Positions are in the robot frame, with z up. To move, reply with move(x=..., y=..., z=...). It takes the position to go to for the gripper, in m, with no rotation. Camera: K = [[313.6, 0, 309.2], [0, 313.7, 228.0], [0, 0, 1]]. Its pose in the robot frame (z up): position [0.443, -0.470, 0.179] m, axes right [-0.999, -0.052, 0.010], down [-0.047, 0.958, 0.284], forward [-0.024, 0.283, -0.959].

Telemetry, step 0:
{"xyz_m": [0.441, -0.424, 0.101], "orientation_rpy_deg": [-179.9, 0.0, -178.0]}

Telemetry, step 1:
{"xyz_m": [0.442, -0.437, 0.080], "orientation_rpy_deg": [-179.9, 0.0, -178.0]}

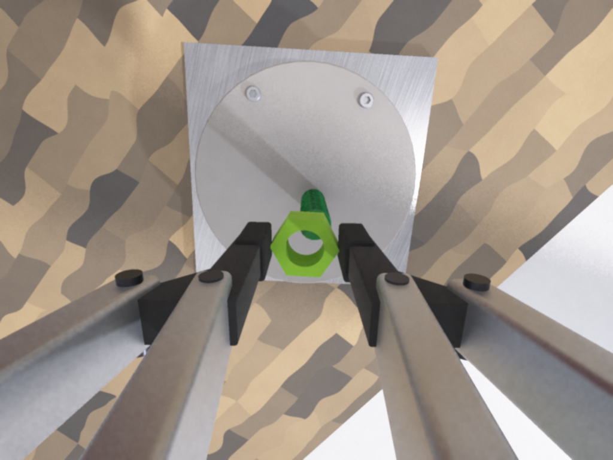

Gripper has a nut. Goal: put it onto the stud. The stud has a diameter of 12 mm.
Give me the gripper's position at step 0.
[0.441, -0.424, 0.101]
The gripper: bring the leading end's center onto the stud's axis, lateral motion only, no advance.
move(x=0.439, y=-0.441, z=0.080)
